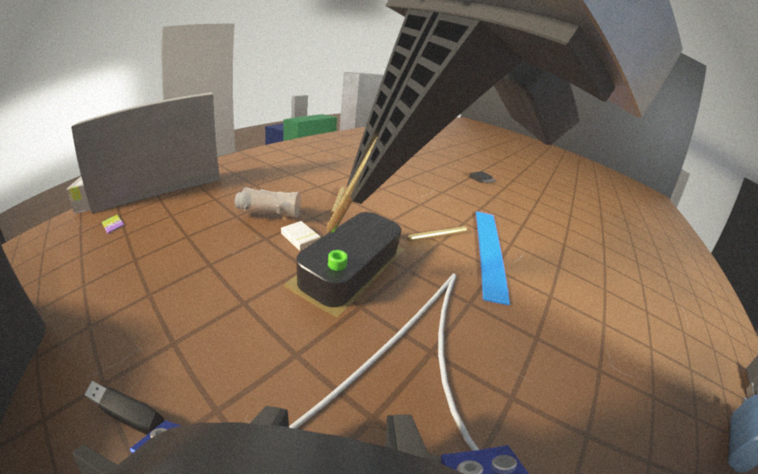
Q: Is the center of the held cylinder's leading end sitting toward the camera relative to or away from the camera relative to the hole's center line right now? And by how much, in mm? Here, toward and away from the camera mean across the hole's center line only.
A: Away, 5.5 mm
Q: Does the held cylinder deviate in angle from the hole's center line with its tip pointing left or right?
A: Left
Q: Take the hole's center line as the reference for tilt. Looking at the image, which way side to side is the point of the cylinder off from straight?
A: Left
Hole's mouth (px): (338, 255)
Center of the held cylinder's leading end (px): (329, 231)
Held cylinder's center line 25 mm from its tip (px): (351, 191)
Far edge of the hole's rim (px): (338, 252)
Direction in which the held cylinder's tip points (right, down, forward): [-0.49, 0.70, 0.53]
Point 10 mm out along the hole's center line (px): (339, 239)
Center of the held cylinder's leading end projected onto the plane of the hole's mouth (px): (328, 247)
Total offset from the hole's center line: 7.7 mm
